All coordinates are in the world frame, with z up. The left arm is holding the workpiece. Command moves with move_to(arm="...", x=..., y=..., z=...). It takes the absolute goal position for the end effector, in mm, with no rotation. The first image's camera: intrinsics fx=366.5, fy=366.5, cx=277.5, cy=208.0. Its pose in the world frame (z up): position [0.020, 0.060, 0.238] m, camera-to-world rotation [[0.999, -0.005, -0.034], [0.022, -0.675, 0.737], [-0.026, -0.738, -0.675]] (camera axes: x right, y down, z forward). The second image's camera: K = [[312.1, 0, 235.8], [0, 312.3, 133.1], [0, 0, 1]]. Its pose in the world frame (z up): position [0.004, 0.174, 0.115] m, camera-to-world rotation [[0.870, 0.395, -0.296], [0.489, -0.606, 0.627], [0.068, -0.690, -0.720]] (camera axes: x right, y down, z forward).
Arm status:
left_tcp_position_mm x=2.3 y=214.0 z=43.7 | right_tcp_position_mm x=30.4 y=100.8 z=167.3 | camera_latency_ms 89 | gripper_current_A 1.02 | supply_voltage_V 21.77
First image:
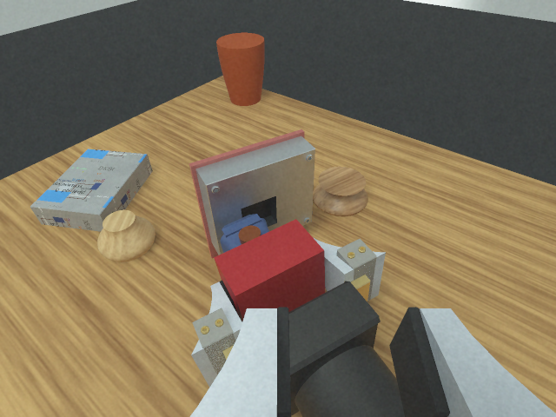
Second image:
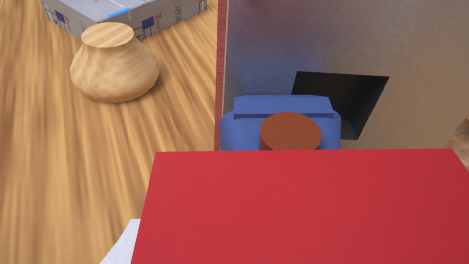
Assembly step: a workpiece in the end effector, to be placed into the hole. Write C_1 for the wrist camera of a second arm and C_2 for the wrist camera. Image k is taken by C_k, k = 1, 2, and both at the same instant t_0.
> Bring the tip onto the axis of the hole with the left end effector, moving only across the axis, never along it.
move_to(arm="left", x=17.6, y=222.6, z=48.5)
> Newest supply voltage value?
21.77 V
